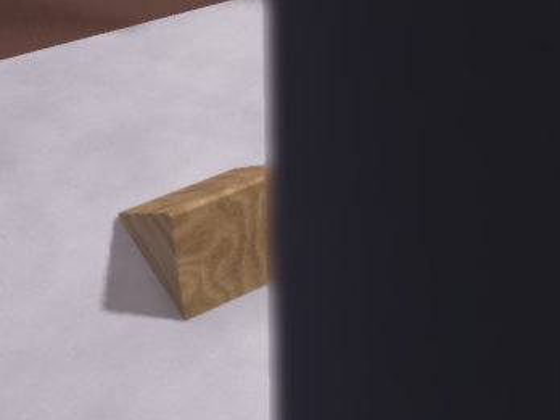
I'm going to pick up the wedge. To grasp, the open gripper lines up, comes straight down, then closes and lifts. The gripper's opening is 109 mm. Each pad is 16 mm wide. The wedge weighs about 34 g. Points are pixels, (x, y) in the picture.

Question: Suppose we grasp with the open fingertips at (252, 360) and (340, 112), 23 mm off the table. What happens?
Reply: It slips out as the fingers close.
